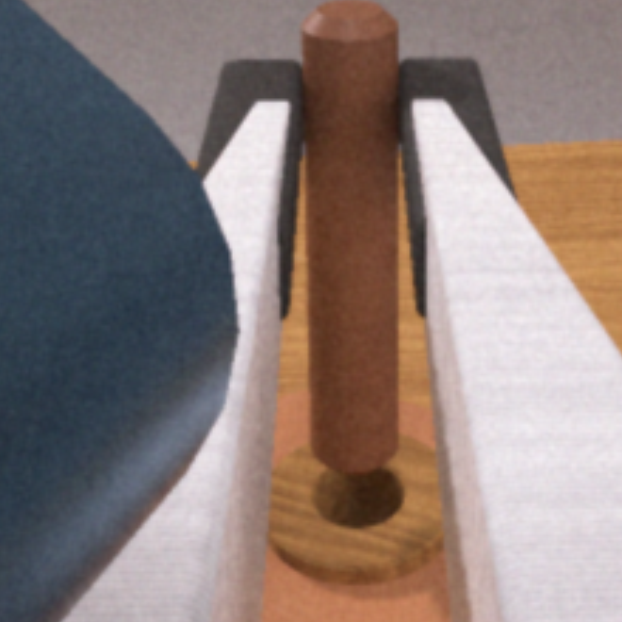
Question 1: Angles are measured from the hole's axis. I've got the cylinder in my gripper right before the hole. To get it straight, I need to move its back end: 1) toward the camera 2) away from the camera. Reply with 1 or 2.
1
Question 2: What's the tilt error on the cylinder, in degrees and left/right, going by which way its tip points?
3° left
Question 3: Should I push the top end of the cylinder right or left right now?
Left
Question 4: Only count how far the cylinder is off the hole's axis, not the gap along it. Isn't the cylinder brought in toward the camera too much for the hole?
Yes
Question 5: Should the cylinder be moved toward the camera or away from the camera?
away from the camera
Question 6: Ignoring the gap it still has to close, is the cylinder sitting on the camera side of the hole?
Yes
